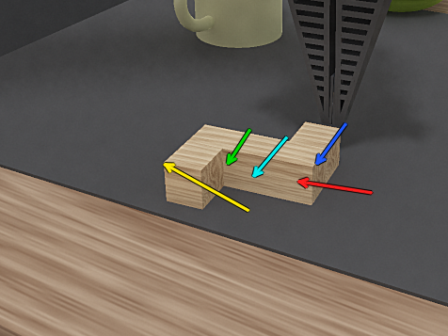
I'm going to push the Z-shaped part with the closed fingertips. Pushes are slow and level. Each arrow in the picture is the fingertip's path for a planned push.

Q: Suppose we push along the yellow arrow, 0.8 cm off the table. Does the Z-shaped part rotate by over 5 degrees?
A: Yes.
